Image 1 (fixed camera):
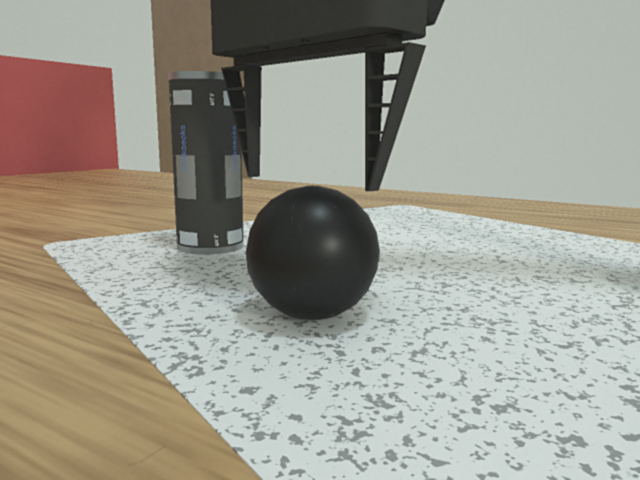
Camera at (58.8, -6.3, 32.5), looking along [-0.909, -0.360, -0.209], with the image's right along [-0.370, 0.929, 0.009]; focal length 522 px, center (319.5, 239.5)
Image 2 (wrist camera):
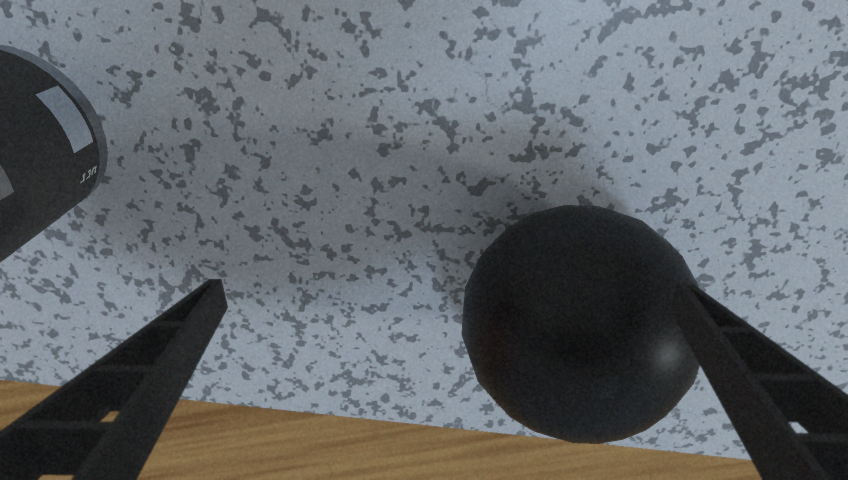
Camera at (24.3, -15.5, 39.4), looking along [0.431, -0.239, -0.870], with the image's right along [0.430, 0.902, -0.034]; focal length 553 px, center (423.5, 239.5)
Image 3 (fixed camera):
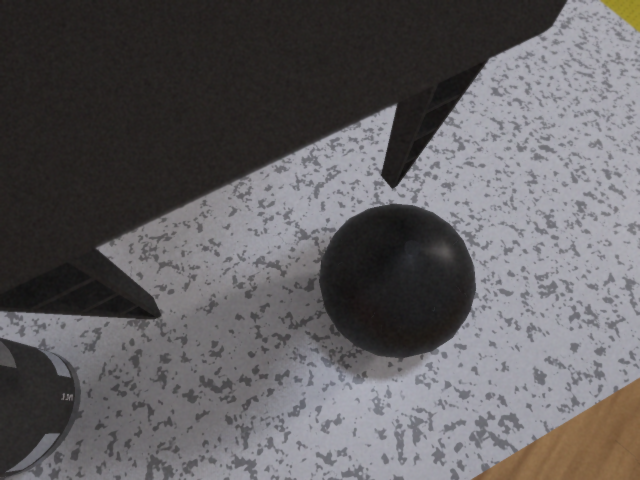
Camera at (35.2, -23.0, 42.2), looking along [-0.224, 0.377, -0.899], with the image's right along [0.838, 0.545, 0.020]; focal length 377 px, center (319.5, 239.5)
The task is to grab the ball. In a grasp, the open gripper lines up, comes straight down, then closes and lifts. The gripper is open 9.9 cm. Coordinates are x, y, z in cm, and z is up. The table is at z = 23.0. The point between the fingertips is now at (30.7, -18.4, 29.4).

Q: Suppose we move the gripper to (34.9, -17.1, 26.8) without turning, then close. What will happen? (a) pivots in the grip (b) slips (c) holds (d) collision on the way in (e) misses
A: c

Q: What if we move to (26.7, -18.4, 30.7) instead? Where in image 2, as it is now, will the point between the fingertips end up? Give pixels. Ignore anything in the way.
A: (348, 161)

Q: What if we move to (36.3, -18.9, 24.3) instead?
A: (497, 334)

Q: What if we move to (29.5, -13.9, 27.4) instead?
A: (606, 135)

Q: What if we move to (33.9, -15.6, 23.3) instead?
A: (563, 231)

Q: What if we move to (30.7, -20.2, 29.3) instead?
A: (375, 318)

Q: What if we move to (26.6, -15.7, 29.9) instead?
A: (490, 75)
